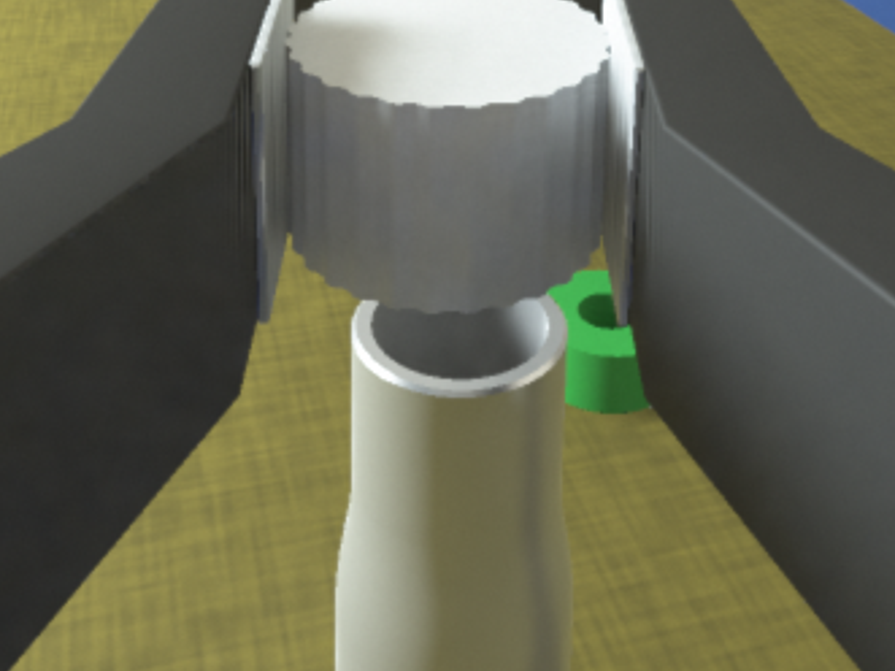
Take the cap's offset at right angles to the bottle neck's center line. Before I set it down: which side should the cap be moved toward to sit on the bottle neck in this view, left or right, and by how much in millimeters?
Right, 1 millimeter
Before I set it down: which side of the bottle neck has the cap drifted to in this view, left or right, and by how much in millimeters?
Left, 1 millimeter
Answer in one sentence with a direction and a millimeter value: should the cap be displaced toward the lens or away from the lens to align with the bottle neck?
It should be displaced 12 mm away from the lens.
